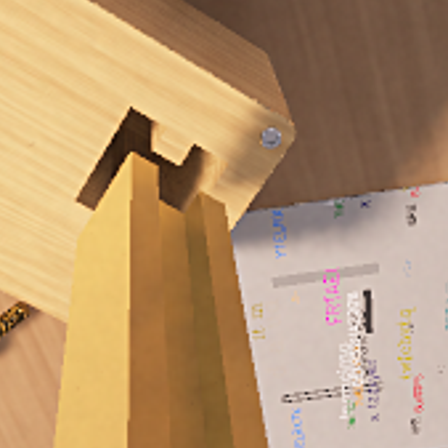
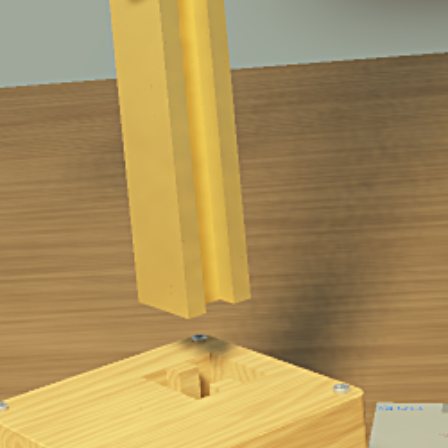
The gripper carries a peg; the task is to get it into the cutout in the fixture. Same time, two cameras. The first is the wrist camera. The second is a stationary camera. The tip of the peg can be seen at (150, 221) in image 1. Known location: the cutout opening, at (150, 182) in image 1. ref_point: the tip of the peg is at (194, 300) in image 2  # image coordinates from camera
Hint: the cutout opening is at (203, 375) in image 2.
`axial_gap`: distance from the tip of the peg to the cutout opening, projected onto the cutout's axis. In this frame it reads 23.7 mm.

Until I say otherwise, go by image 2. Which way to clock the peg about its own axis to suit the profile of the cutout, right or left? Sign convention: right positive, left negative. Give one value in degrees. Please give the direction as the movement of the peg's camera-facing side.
0

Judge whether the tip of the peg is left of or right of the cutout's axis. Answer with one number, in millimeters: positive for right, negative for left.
-0.7
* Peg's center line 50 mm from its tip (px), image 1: (153, 340)
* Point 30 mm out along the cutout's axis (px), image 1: (152, 236)
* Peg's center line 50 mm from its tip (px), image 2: (179, 138)
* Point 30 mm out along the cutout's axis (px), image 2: (194, 279)
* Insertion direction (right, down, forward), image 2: [0.10, 0.99, 0.10]
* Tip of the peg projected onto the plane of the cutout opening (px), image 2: (201, 375)
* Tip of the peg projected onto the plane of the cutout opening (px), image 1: (149, 179)
